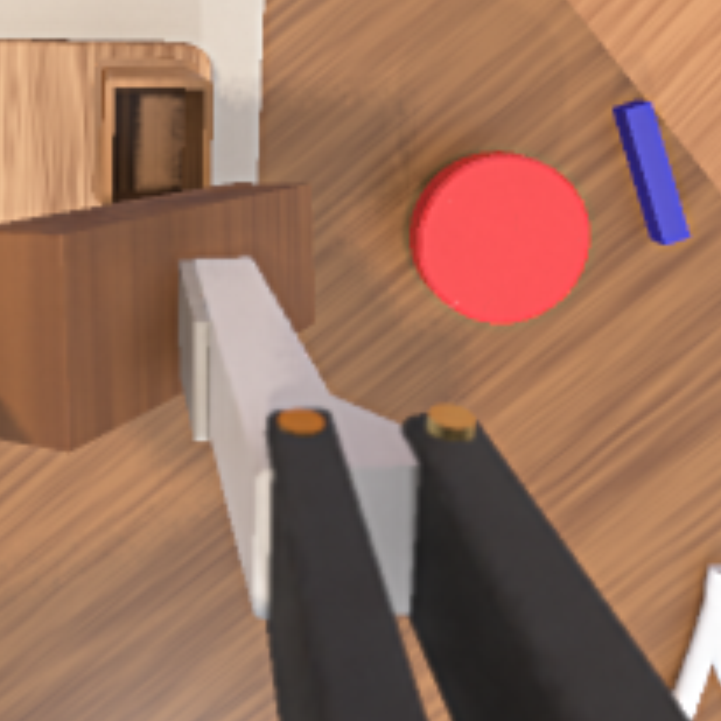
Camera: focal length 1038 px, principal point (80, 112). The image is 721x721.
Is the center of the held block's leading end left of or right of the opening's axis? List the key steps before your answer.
Tip at (274, 251), opening at (157, 158)
Gap along the axis ≈ 16.0 mm
Pushed straight in, it lands at (260, 233)
Its miss has a component of 104.2 px right
Scale that way ≈ 4.71 px/mm
Offset = 104.2 / 4.71 = 22.1 mm
Answer: Right

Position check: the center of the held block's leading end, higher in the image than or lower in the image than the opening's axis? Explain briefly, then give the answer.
Tip at (274, 251), opening at (157, 158)
Gap along the axis ≈ 16.0 mm
Pushed straight in, it lands at (260, 233)
Its miss has a component of 75.4 px down in the image
Scale that way ≈ 4.65 px/mm
Offset = 75.4 / 4.65 = 16.2 mm
Answer: Lower

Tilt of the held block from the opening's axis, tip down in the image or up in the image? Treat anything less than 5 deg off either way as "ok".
ok

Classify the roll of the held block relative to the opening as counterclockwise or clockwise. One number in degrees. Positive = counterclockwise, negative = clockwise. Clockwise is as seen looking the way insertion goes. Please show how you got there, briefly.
Across its tip, its midline runs from (272, 183) to (276, 319)
Matched to the opening, that would run from (277, 183) to (271, 319)
So it's rolled about 4° counterclockwise
Answer: +4

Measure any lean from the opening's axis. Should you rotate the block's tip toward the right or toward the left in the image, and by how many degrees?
Toward the left, 33°

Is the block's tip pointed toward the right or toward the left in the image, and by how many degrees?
Toward the right, 33°

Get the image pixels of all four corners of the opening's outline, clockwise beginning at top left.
(113, 87), (205, 88), (200, 228), (110, 227)

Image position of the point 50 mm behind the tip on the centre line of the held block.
(150, 292)

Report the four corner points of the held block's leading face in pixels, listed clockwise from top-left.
(234, 182), (311, 183), (316, 323), (238, 316)

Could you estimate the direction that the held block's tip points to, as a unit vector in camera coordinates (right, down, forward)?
[0.55, -0.02, 0.84]

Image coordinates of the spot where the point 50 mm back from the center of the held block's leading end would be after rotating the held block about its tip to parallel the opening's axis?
(334, 329)
